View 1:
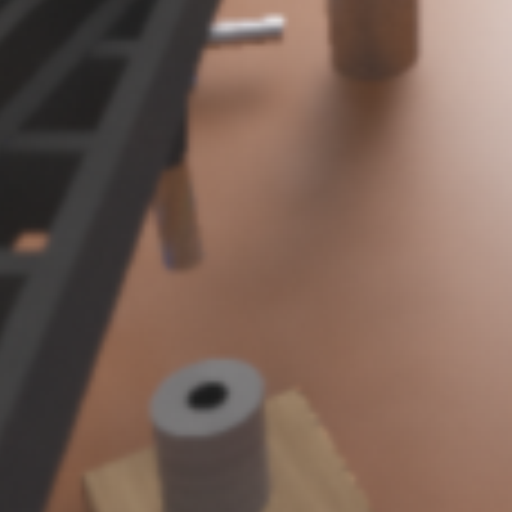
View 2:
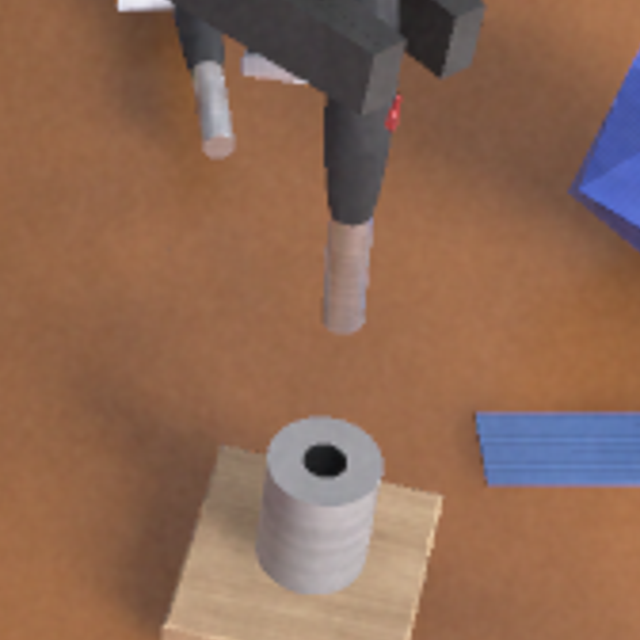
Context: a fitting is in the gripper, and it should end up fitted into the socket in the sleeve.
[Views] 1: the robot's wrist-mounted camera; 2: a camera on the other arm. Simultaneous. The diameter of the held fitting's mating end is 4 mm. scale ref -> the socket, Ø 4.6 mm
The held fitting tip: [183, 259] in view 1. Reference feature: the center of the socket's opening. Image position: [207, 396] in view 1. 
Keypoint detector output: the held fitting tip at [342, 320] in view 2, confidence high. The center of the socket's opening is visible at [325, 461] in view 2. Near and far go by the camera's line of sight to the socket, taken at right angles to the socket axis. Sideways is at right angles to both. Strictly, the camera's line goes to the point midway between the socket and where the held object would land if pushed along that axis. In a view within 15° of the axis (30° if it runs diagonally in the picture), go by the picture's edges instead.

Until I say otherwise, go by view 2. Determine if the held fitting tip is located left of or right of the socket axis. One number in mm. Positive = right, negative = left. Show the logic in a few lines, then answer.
Leading end at [342, 320], socket at [325, 461]
Gap along the axis ≈ 19.5 mm
Pushed straight in, it lands at [321, 451]
Its miss has a component of 5.2 px left
Scale that way ≈ 9.93 px/mm
Offset = 5.2 / 9.93 = 0.5 mm
So: -0.5
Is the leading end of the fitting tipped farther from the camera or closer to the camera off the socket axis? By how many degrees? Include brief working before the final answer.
If it were straight, the fitting would be seen about 44° from end-on
It's seen about 48° from end-on
Its top leans 48 - 44 = 4° farther from the camera, so its leading end points closer to the camera
So: Closer, 4°
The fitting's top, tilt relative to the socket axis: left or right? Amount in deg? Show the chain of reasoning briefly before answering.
Leading end at [342, 320]
30 mm back along its center line: [363, 63]
If it were straight, that would be at [380, 80]
The difference has a component of 19.9 px left
At about 11.76 px/mm, that's 19.9 / 11.76 = 1.7 mm
Its top leans asin(1.7 / 30) = 3° that way, so its leading end points right
So: Left, 3°
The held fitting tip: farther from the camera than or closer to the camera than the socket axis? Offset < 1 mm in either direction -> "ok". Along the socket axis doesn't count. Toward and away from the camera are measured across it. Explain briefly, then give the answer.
View 2: leading end at [342, 320], socket at [325, 461]
View 1: leading end at [183, 259], socket at [207, 396]
Let g be the gap along the axis, d the offset away from view 2's camera, and s the offset to the right in view 2
s ≈ -0.5 mm
In view 2 it looks 13.5 mm out along the axis: 0.64 g + 0.77 d = 13.5
In view 1 it looks 14.0 mm out along the axis: 0.75 g - 0.21 d + 0.63 s = 14.0
Solving: g = 19.5 mm, d = 1.4 mm
So: Farther
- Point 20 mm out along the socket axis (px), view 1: [192, 248]
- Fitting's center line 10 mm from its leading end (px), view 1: [170, 185]
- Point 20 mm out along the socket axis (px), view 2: [347, 326]
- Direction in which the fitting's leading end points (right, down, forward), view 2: [0.04, 0.70, 0.72]
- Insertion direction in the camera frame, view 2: [-0.01, 0.64, 0.77]
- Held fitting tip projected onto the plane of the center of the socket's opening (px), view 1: [198, 404]
